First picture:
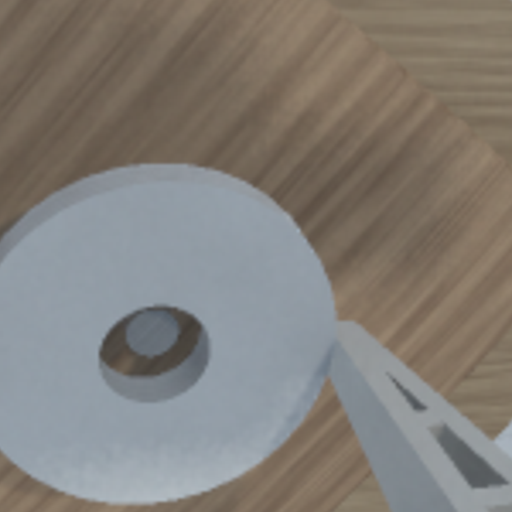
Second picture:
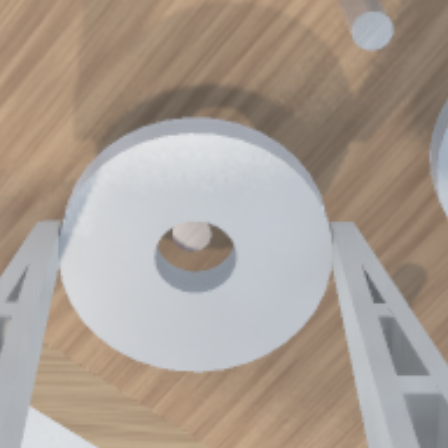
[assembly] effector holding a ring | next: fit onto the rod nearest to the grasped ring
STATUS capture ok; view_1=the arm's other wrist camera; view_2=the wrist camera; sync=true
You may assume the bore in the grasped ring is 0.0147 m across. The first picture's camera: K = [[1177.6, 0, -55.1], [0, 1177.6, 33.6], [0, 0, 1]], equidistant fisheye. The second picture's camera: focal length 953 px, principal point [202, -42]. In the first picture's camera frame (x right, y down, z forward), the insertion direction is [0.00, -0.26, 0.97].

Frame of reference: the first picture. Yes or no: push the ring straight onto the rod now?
Yes. It's lined up and straight, so guide it straight on.
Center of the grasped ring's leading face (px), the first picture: [147, 331]
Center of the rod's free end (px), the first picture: [152, 333]
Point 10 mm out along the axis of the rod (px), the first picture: [164, 371]
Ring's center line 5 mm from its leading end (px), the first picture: [153, 350]
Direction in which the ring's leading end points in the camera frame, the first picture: [0.00, -0.26, 0.97]
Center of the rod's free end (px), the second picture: [191, 234]
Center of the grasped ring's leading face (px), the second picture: [195, 237]
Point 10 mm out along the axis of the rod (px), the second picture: [191, 267]
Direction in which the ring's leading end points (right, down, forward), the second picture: [-0.01, -0.29, 0.96]
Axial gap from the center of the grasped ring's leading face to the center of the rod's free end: 0.2 mm
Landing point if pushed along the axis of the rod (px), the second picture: [195, 236]
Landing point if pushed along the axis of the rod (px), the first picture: [147, 330]
